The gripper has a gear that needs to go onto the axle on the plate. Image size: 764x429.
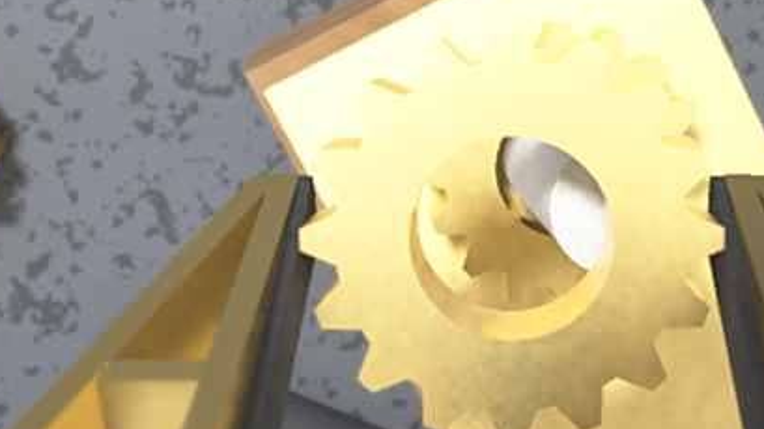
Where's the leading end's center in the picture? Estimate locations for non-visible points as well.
[511, 219]
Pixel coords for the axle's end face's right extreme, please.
[686, 207]
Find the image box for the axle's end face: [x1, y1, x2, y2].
[550, 139, 686, 275]
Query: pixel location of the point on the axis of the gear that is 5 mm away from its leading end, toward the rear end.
[511, 229]
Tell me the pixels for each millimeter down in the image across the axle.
14.4
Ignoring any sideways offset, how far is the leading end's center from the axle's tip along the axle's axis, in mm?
Unclear from nearly end-on: about 0 to 10 mm. A look from the side would settle it.
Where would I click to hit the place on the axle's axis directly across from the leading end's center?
[625, 212]
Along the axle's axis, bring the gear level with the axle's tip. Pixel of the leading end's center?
[508, 214]
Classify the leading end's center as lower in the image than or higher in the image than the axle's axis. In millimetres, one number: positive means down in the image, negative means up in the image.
0.4
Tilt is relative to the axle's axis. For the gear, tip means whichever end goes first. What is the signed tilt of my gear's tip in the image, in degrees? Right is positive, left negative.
5°
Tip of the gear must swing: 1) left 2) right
1
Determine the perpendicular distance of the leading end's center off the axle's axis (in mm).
7.6 mm
